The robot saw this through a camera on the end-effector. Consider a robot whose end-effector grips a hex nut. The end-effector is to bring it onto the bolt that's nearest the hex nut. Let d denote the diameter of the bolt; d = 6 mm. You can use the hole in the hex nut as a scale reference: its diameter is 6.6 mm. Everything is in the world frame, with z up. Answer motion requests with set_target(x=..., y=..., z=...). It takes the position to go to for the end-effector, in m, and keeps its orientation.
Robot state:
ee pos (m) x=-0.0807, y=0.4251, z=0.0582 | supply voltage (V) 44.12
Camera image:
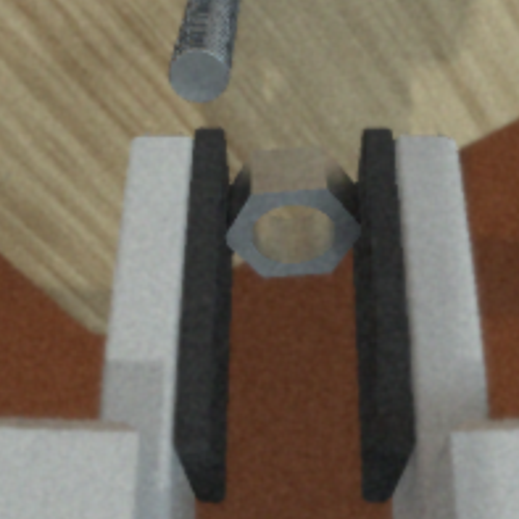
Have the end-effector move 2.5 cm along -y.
set_target(x=-0.0807, y=0.4001, z=0.0582)

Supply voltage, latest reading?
44.12 V

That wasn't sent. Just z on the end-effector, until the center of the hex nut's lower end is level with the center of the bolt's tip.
set_target(x=-0.0807, y=0.4251, z=0.0446)
